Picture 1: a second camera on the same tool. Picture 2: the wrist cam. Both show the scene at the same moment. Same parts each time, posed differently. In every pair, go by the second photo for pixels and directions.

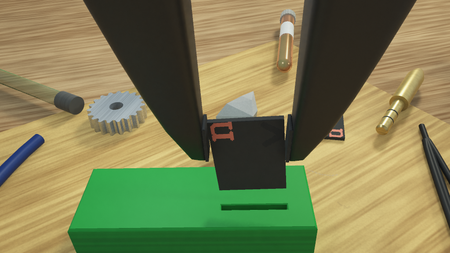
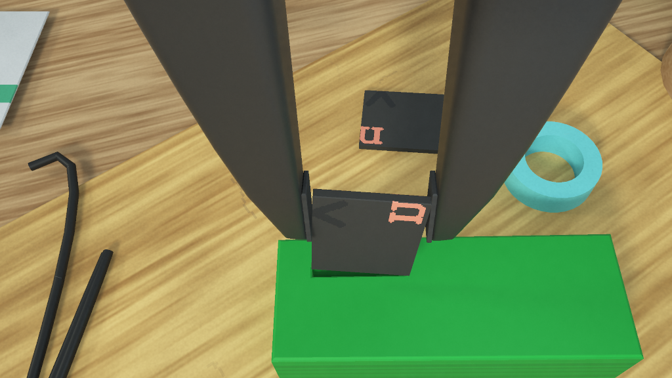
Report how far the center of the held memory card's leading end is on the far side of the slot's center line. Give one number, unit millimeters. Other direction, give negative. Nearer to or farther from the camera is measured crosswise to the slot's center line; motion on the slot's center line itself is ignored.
-3

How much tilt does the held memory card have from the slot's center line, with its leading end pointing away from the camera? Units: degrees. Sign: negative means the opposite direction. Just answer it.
-4

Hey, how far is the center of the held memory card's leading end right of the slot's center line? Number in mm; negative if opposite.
0

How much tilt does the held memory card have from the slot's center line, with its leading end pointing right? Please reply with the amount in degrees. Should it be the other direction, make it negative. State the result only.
-5
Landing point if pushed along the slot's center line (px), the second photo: (360, 280)

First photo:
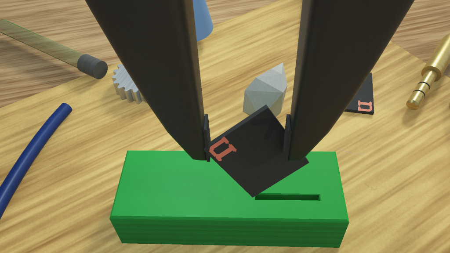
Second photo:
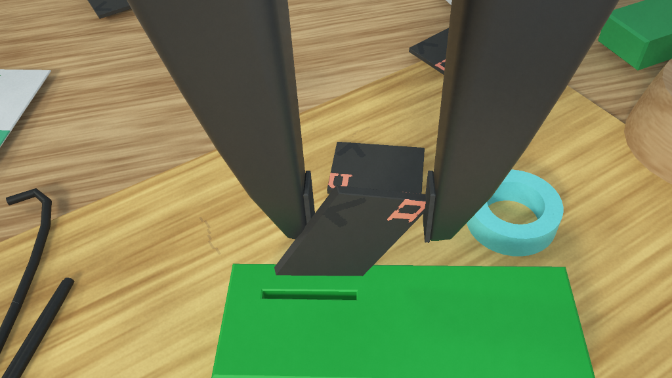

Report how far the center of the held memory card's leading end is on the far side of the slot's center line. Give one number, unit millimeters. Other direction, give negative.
-1

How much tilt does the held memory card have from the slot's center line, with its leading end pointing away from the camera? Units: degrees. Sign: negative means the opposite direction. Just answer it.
+4

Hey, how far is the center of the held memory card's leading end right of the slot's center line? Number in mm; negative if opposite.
+3

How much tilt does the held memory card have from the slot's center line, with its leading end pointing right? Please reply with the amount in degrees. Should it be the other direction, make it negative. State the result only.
-29
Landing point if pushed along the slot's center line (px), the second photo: (322, 296)

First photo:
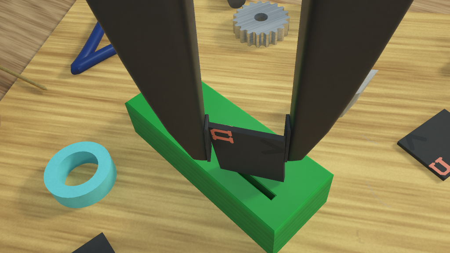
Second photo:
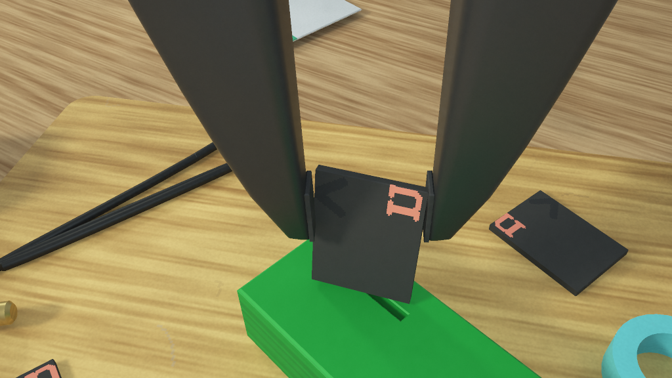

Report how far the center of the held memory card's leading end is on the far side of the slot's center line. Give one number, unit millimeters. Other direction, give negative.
-1

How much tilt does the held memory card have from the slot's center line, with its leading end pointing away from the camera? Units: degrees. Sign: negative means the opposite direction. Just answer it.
-10

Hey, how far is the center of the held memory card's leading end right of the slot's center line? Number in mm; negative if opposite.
-1

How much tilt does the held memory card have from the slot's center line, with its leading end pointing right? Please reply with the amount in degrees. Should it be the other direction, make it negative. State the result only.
-3
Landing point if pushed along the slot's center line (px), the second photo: (360, 290)

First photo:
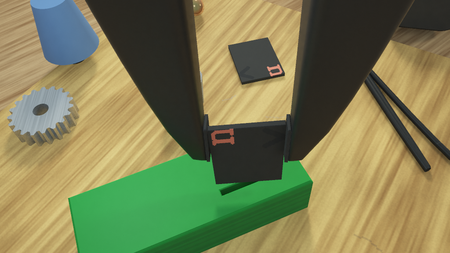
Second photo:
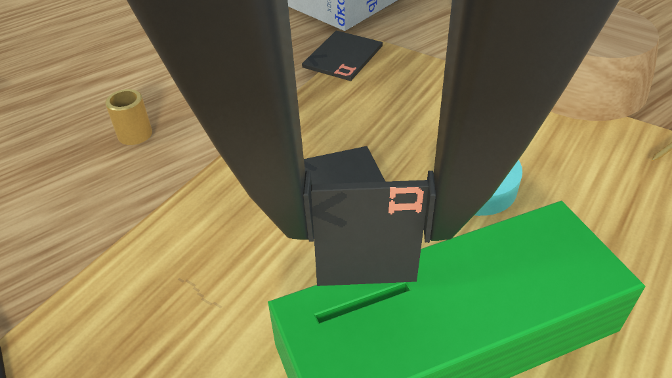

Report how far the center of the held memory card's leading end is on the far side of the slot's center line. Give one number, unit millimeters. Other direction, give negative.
+3

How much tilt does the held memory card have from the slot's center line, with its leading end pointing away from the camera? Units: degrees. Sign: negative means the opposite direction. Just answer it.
0

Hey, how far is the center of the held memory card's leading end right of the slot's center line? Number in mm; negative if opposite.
+1

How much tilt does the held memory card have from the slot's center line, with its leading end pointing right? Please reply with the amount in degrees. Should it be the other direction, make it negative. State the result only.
0
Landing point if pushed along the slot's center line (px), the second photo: (366, 293)

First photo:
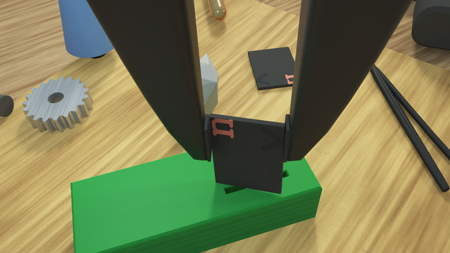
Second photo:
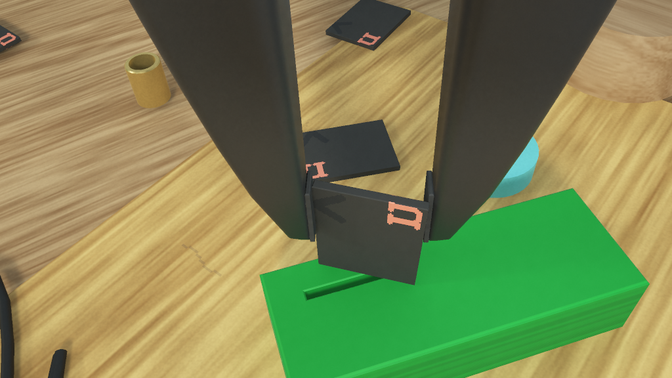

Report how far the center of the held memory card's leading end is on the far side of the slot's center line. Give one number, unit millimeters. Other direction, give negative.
+2

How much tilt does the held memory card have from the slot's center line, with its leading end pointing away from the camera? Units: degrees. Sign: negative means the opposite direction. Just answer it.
+6

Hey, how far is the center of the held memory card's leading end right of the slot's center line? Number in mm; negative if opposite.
+3

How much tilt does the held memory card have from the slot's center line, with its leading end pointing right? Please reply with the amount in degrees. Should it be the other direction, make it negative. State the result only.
-1
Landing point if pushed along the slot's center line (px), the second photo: (366, 272)

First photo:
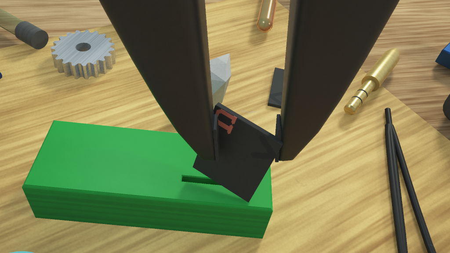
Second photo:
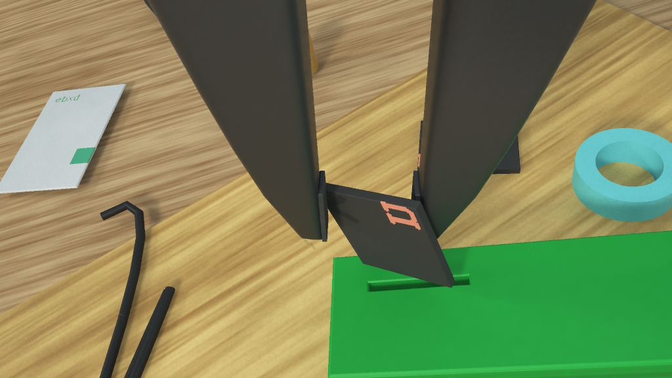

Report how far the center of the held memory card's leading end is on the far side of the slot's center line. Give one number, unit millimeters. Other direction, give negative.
+2

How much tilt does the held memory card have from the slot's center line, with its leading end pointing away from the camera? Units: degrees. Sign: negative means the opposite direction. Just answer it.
+1

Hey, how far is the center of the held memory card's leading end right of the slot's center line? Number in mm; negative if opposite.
-2

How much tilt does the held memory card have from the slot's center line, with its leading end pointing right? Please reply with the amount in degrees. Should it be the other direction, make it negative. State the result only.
+10
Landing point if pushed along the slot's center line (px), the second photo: (408, 276)
